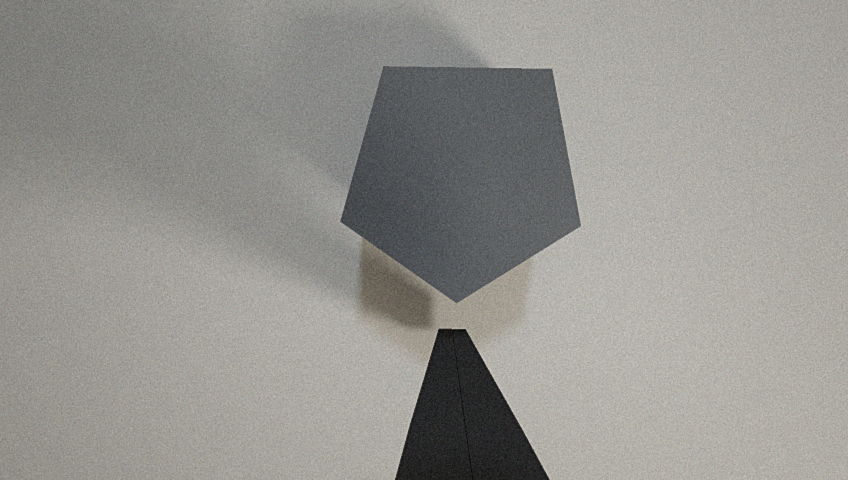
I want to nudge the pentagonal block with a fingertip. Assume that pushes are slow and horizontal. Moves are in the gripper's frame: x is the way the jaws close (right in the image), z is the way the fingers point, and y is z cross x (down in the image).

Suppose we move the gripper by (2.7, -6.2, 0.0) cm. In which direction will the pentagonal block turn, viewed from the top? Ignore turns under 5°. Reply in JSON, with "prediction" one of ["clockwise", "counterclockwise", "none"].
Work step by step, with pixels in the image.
The push goes from (451, 344) to (535, 186).
In the image, it goes mostly up.
The center of mass is at (456, 178).
The push's line passes right of the center of mass.
Pushing up, right of the center of mass, turns it counterclockwise.
Answer: {"prediction": "counterclockwise"}
